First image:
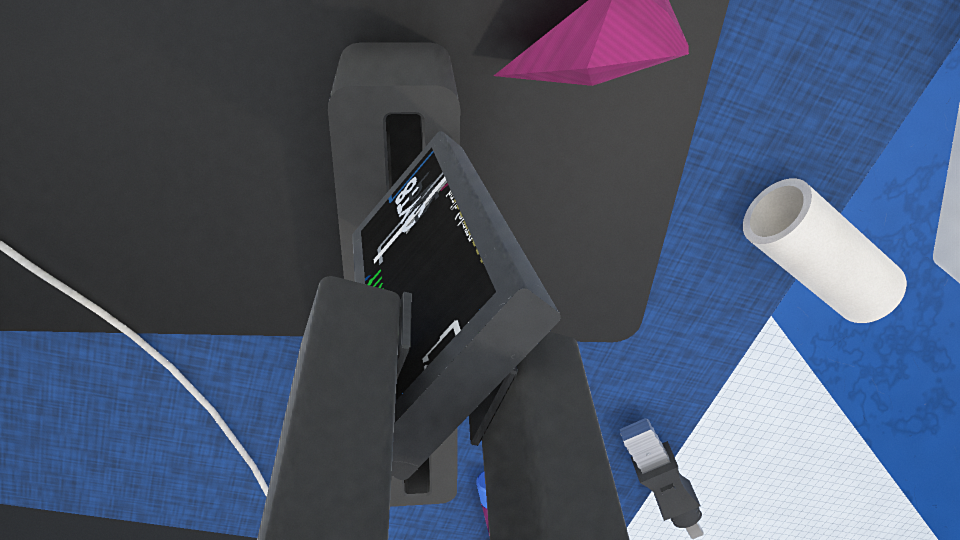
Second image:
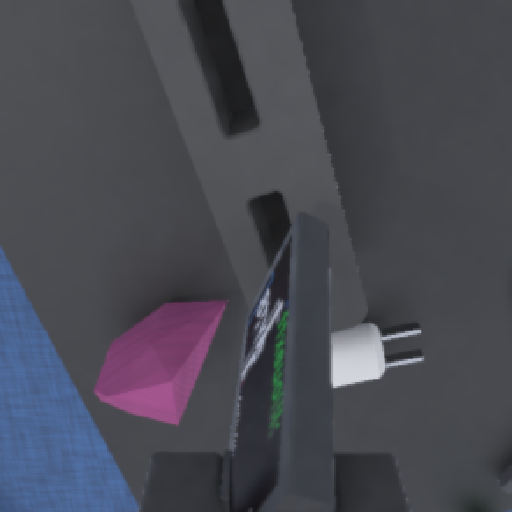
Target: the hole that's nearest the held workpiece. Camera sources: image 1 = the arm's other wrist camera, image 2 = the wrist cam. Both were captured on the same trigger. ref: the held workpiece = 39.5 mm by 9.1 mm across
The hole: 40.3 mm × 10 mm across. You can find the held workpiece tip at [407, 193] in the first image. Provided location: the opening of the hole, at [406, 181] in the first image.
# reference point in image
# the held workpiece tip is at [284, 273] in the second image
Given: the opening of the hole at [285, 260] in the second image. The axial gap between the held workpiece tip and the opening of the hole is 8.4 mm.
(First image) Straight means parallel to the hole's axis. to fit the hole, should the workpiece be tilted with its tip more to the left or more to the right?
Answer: right
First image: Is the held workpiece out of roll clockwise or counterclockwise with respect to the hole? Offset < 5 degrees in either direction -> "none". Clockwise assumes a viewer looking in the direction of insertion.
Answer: clockwise
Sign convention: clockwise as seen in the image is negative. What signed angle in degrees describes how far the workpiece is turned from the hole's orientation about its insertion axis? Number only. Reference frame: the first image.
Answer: -41.5
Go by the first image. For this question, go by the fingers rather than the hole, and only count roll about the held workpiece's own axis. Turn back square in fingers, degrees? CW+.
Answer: -22.1°
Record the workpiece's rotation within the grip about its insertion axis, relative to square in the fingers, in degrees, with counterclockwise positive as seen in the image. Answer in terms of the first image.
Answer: -22.1°
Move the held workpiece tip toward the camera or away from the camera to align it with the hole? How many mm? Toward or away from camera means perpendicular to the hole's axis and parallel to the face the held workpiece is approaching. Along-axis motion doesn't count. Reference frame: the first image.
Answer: away, 0.3 mm
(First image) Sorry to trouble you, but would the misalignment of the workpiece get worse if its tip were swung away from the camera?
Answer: Yes
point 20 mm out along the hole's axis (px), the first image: [406, 214]
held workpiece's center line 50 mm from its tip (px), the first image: [427, 270]
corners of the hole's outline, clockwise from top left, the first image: [385, 115], [421, 114], [424, 241], [391, 242]
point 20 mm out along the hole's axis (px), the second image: [285, 290]
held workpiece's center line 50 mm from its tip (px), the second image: [277, 392]
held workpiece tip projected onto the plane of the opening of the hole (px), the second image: [284, 261]
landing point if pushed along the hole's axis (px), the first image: [406, 180]
